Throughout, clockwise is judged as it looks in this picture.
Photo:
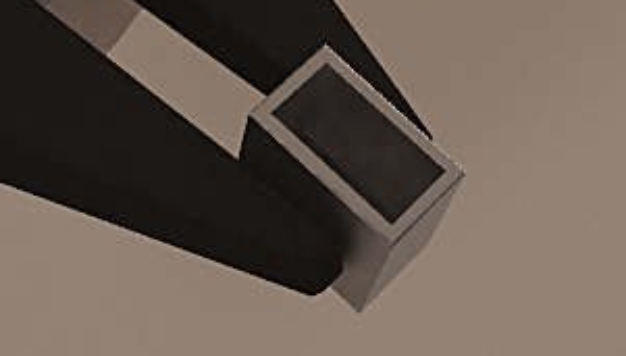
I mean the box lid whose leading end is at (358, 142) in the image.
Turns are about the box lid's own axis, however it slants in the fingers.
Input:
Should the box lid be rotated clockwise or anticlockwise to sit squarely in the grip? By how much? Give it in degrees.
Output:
0°
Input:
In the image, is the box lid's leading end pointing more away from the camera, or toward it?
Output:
toward
